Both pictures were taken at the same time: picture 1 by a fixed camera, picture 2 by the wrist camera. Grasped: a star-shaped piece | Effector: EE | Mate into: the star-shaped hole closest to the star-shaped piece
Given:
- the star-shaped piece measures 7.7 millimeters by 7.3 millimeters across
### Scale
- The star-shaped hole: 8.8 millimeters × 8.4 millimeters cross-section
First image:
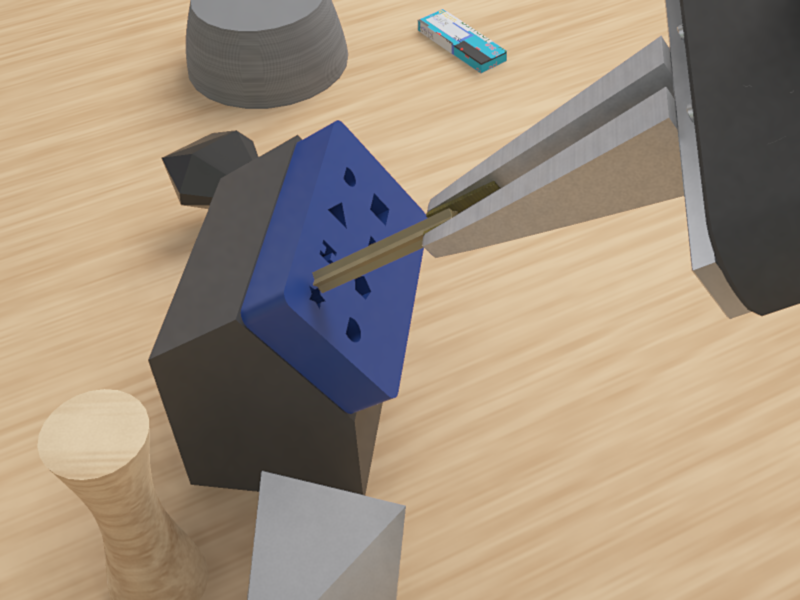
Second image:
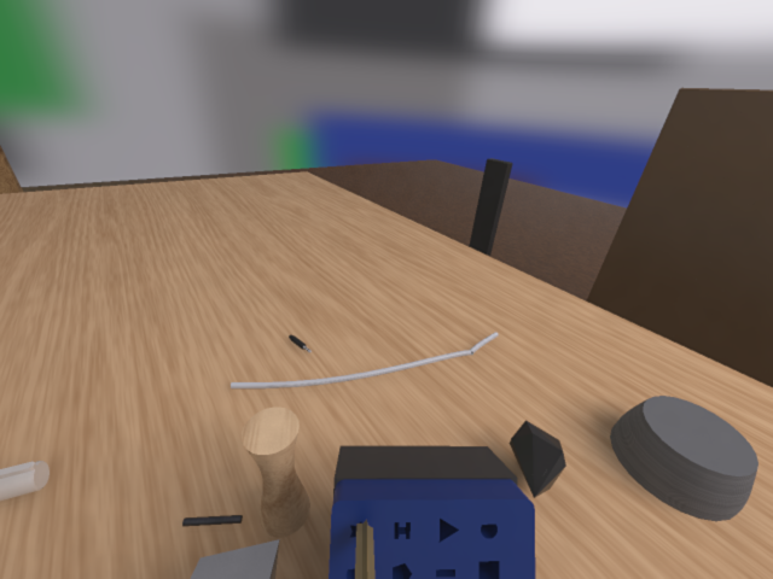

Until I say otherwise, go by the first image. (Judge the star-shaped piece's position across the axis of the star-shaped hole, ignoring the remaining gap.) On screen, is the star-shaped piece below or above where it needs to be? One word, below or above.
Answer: above
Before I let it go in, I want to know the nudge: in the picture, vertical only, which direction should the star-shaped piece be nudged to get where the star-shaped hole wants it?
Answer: Down
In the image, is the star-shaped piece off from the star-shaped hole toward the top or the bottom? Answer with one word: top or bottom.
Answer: top
